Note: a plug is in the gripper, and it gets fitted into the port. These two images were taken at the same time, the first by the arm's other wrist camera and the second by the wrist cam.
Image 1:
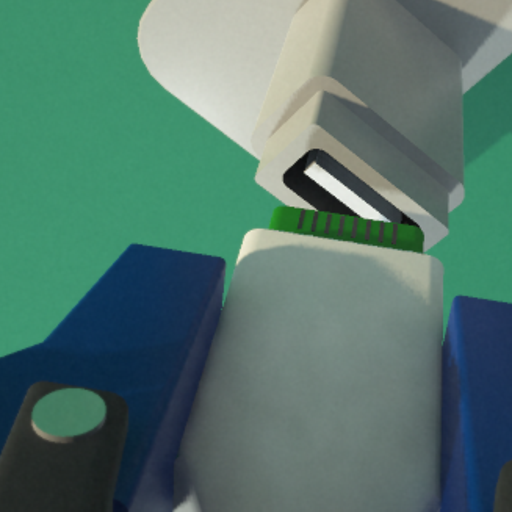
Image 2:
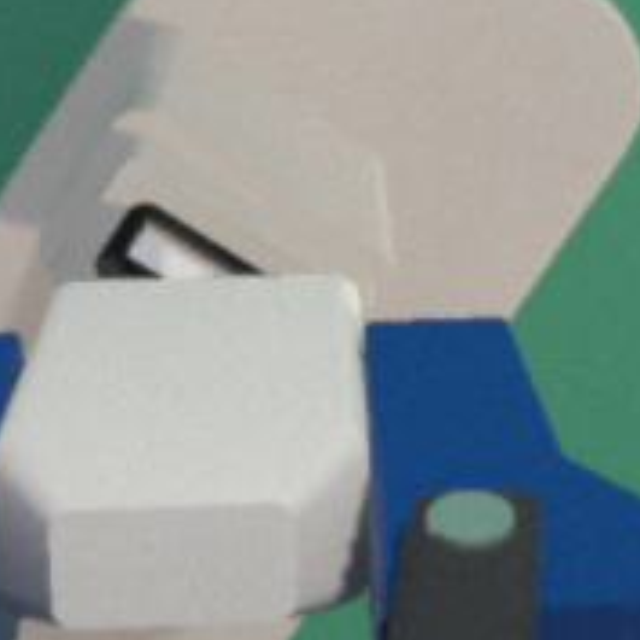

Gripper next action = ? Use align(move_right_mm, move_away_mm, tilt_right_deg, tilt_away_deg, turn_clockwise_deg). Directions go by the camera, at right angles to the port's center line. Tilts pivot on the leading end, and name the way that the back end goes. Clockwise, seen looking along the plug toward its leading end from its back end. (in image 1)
align(0.1, 0.0, 0, 0, 35)
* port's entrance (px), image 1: (352, 205)
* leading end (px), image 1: (346, 237)
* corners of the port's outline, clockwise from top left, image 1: (276, 179), (315, 143), (426, 231), (386, 262)
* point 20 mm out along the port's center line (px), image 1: (334, 324)
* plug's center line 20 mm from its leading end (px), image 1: (325, 369)
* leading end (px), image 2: (211, 320)
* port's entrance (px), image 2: (213, 295)
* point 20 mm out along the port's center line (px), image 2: (198, 387)
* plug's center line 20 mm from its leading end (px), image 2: (196, 420)
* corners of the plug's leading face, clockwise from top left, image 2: (88, 279), (330, 272), (332, 360), (92, 368)
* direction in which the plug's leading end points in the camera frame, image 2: [-0.06, -0.16, 0.99]
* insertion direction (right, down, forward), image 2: [-0.06, -0.16, 0.99]
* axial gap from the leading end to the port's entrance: 6.0 mm
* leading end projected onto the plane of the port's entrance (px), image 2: (215, 295)
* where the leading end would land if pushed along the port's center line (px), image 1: (351, 205)

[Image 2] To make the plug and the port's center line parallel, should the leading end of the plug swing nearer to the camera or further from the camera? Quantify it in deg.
0 degrees
